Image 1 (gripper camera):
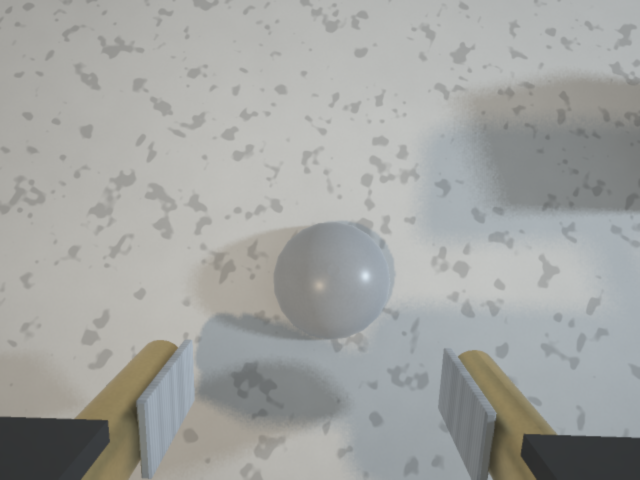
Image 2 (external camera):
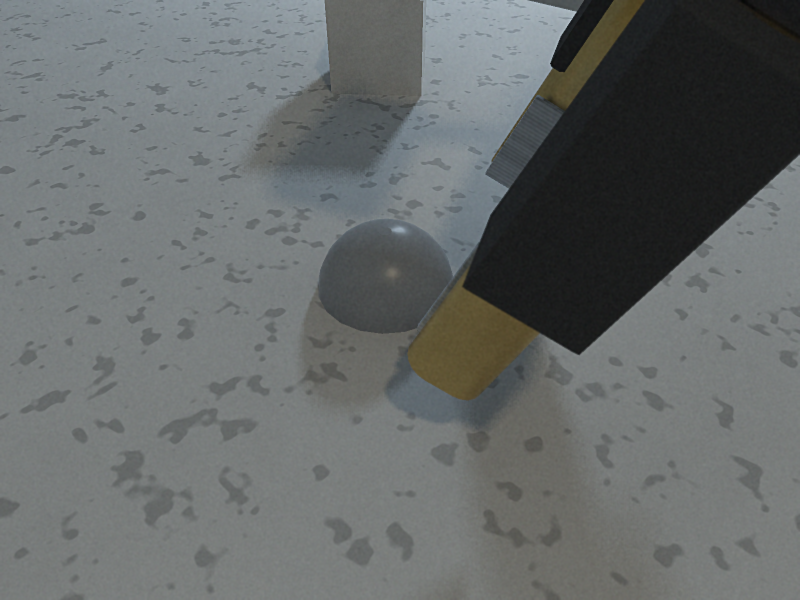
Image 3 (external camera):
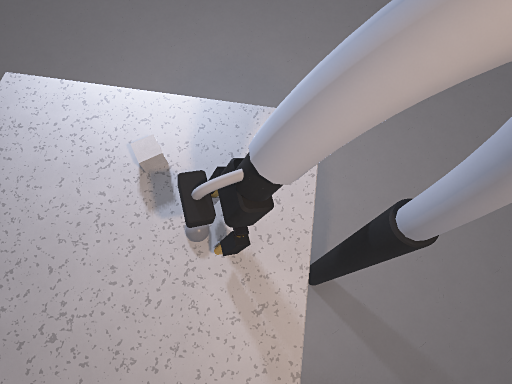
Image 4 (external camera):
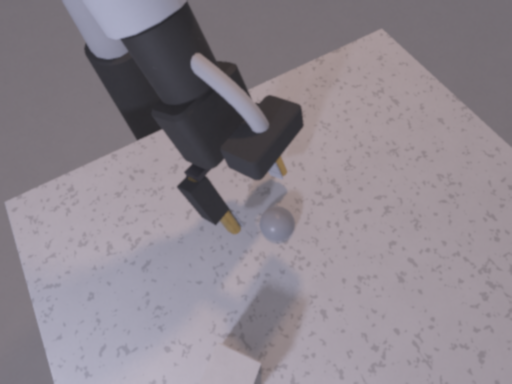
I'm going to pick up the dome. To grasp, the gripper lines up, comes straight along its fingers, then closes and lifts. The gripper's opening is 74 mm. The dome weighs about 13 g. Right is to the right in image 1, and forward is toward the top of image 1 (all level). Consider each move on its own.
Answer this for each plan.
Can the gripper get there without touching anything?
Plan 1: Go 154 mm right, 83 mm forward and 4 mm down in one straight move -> No.
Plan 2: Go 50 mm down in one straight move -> No.
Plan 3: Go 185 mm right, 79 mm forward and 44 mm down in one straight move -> No.
